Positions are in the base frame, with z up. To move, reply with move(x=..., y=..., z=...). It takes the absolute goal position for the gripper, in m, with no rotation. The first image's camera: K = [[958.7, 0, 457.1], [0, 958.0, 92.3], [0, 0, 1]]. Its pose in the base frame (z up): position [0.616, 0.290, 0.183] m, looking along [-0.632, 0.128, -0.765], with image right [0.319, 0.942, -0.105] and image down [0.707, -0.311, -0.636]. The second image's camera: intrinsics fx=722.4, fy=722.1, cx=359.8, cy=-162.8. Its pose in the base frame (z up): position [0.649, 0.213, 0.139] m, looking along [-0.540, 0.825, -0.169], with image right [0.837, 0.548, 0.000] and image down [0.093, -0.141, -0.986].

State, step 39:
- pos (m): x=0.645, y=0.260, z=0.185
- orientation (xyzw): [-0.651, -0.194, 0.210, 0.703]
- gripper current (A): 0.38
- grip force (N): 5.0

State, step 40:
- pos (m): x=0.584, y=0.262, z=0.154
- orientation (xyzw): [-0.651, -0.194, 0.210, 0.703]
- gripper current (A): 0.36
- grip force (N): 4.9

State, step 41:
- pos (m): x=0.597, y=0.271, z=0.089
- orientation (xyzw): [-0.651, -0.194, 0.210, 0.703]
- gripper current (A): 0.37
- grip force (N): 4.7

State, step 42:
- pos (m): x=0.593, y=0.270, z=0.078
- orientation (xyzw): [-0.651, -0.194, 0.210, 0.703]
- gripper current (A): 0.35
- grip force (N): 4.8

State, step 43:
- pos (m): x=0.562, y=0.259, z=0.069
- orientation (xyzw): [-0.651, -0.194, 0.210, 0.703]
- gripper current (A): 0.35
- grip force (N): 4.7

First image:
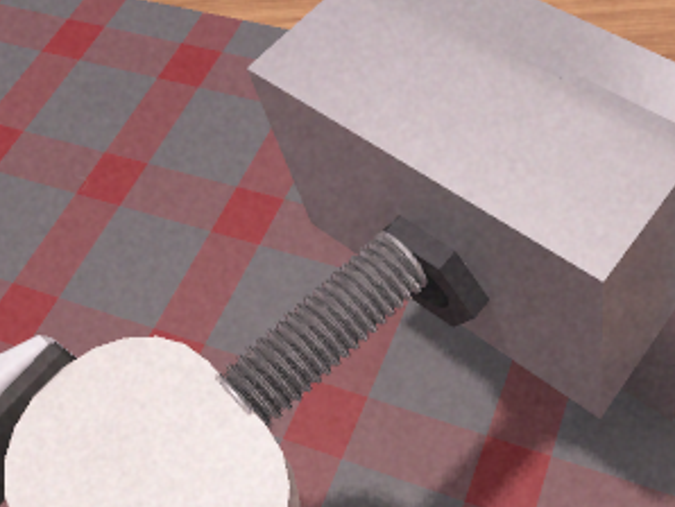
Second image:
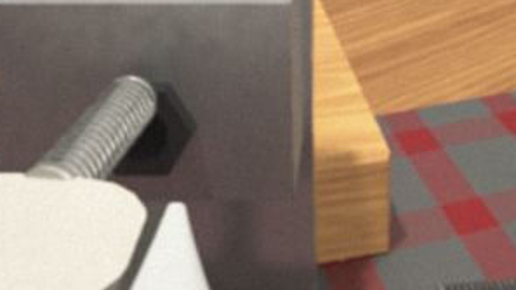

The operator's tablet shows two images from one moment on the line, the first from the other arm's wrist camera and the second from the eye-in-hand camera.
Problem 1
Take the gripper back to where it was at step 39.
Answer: move(x=0.645, y=0.260, z=0.185)
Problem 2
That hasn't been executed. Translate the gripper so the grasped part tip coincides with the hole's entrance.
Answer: move(x=0.562, y=0.260, z=0.061)
